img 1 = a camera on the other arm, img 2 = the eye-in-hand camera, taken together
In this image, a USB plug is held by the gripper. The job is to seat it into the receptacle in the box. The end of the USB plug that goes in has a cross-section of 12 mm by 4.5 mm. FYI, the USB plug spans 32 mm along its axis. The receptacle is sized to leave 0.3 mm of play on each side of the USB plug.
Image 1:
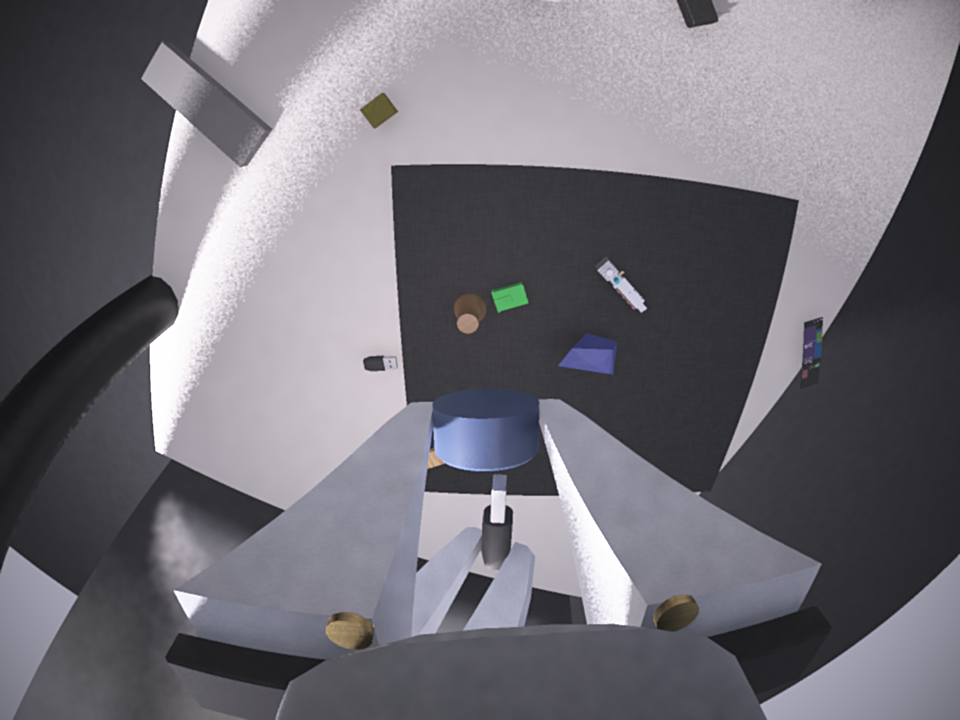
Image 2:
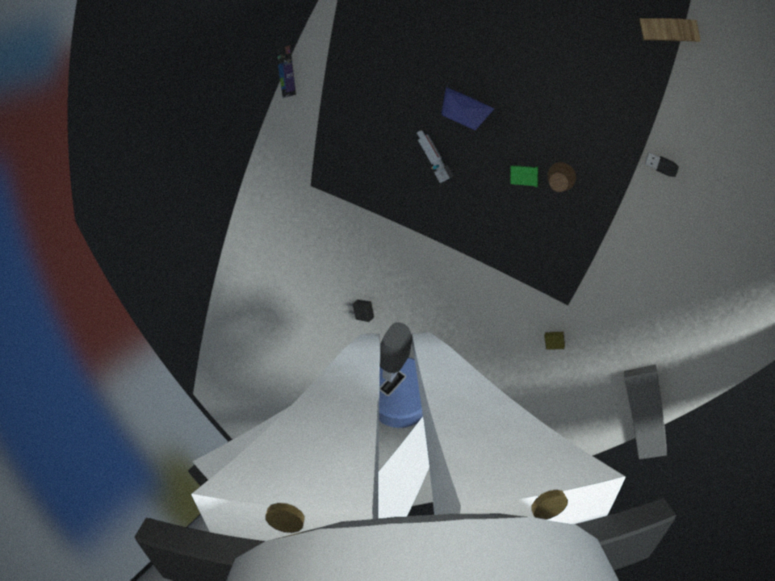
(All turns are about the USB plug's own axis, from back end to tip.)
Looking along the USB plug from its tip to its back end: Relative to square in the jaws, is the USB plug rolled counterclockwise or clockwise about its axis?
counterclockwise
